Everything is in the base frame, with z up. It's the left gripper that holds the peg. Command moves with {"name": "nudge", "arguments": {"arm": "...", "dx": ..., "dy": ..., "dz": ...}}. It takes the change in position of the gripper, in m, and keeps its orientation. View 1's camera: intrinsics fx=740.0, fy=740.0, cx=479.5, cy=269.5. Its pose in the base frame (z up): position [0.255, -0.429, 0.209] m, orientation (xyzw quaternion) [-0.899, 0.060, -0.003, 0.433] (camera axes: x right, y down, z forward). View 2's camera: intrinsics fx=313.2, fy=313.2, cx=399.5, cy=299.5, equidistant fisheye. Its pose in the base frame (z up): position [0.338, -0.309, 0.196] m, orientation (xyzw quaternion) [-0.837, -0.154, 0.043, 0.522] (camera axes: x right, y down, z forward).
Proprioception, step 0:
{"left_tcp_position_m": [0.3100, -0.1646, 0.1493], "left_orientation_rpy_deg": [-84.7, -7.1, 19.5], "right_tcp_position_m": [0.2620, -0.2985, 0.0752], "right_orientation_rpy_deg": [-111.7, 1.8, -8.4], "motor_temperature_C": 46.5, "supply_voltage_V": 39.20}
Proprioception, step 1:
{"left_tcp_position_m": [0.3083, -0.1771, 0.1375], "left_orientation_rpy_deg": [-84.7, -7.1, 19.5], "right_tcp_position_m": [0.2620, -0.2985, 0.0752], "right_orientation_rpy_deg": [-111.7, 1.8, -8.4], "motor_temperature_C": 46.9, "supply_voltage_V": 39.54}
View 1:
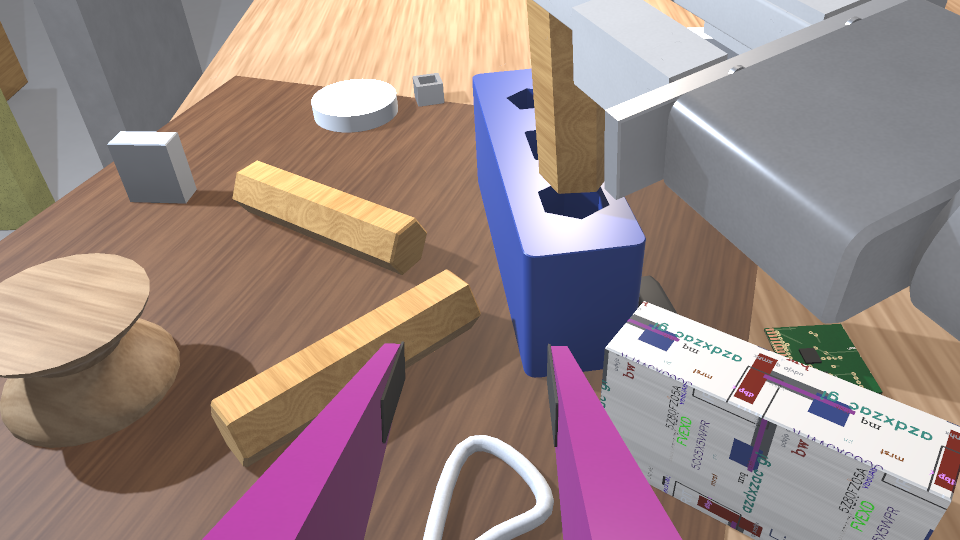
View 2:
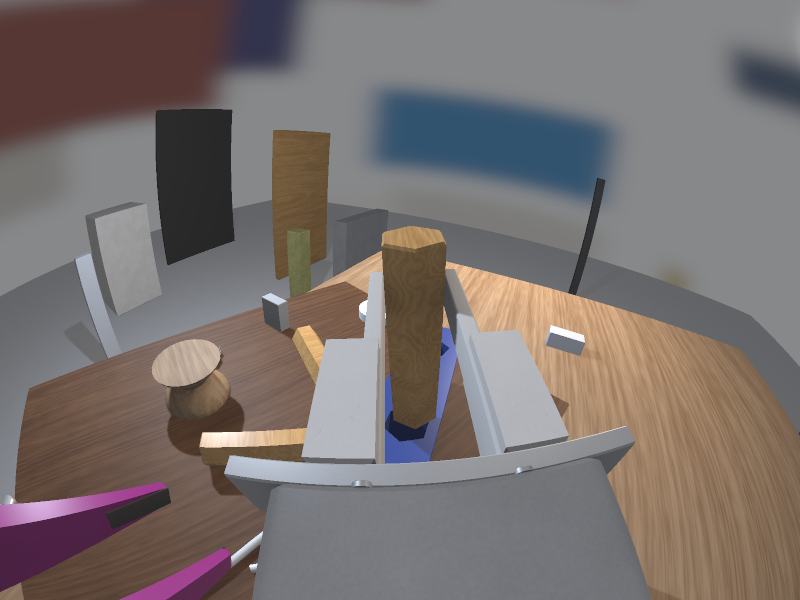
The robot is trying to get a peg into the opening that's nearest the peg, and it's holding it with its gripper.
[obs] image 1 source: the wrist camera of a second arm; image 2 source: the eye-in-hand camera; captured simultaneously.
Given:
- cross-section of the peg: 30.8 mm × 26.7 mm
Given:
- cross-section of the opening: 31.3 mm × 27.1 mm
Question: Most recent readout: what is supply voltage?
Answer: 39.54 V

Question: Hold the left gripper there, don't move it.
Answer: {"name": "nudge", "arguments": {"arm": "left", "dx": 0.0000, "dy": 0.0000, "dz": 0.0000}}
